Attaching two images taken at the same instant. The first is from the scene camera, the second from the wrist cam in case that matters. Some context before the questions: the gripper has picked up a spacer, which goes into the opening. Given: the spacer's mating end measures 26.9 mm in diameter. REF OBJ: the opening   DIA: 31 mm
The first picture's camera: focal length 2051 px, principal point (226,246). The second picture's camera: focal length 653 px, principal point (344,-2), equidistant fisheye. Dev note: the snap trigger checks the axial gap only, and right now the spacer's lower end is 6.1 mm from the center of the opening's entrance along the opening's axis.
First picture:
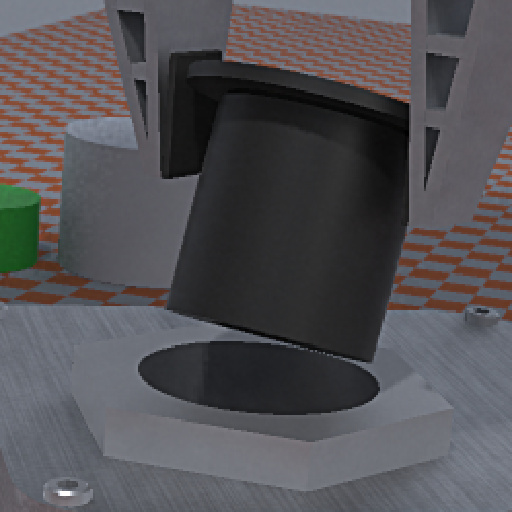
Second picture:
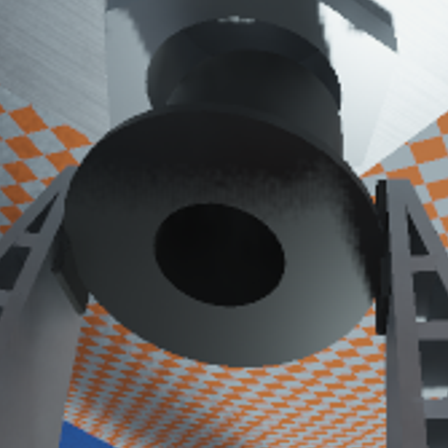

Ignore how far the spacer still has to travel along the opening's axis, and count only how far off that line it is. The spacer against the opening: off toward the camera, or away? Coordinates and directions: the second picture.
away
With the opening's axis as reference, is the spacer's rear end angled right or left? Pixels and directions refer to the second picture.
Left
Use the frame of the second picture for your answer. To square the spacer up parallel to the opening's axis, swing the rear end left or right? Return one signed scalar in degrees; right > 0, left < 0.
5
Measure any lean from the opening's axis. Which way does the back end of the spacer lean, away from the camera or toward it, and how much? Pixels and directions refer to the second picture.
Toward the camera, 19 degrees.
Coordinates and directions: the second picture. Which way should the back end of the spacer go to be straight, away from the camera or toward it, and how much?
Away from the camera, 19 degrees.
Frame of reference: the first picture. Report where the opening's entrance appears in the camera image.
(258,376)
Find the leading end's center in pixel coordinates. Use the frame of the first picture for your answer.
(268,336)
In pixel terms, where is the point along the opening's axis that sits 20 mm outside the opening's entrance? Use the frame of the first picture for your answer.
(271,223)
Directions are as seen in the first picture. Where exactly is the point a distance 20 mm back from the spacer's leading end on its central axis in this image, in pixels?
(308,182)
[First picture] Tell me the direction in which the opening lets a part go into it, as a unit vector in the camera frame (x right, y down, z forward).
[-0.08, 0.97, 0.23]
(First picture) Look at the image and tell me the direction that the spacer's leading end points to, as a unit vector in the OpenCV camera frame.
[-0.25, 0.97, -0.06]
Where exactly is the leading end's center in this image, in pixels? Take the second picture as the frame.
(253,133)
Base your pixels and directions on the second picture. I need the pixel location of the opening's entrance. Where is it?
(242,97)
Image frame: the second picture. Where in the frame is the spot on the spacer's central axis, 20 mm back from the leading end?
(232,206)
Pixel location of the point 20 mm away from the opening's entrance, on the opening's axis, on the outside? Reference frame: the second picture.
(228,199)
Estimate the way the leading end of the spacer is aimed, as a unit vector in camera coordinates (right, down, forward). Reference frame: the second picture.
[0.00, -0.27, 0.96]
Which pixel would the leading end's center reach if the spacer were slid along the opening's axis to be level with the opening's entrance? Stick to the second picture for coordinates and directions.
(256,104)
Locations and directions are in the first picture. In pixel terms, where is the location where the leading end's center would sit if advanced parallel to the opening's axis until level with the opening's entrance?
(264,382)
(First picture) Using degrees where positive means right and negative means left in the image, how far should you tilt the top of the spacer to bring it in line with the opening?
-10°
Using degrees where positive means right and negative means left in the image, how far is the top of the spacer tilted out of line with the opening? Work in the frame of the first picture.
10°
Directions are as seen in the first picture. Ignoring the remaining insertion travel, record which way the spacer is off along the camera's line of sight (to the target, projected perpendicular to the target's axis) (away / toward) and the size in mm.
Toward, 3 mm
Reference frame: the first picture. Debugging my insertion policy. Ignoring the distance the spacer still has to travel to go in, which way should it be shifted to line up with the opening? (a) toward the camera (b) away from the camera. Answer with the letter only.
b
